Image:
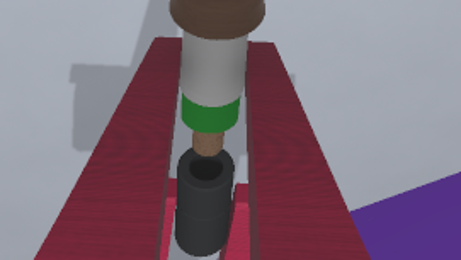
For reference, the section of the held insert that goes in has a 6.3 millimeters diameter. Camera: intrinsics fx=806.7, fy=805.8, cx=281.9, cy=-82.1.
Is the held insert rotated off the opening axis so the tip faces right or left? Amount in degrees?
0°
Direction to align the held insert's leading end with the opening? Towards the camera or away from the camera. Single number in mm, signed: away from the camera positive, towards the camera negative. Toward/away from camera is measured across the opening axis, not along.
0
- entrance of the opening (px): [206, 166]
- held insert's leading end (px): [207, 144]
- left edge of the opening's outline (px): [189, 165]
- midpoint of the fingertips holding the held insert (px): [214, 51]
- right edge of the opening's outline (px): [222, 166]
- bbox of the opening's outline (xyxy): [189, 152, 222, 180]
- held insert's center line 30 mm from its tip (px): [215, 36]
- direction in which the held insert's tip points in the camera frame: [-0.10, 0.81, 0.58]
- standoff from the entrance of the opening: 7 mm
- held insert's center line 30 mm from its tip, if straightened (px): [215, 36]
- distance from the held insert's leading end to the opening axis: 0 mm
